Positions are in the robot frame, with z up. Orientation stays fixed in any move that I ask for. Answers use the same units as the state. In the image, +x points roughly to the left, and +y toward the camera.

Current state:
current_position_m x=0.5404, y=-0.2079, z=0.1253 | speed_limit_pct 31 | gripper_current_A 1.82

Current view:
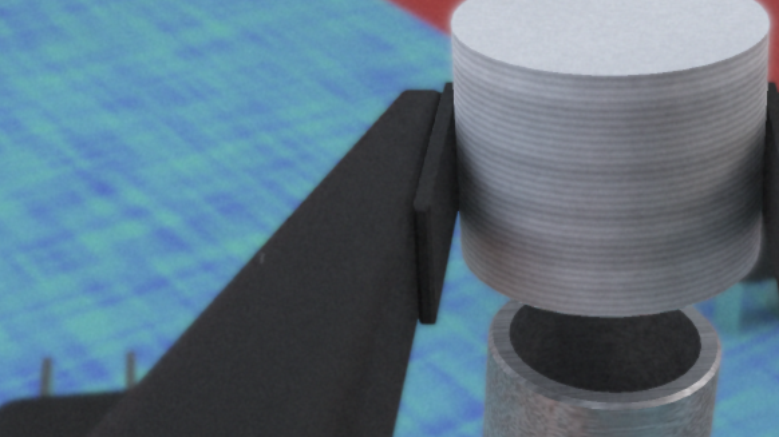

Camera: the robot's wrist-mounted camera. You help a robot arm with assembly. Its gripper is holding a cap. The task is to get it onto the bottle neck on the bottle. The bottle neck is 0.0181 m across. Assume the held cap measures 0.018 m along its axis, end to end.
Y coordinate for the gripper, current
-0.2079 m
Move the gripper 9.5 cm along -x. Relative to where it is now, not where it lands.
x=-0.0950, y=0.0000, z=0.0000
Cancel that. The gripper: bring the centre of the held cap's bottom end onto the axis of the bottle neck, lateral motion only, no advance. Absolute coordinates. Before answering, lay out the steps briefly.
Now at x=0.5404, y=-0.2079, z=0.1253
Move by x=-0.0003, y=0.0021, z=0.0000
x: 0.5404 - 0.0003 = 0.5401
y: -0.2079 + 0.0021 = -0.2058
z: 0.1253 + 0.0000 = 0.1253
=> x=0.5401, y=-0.2058, z=0.1253
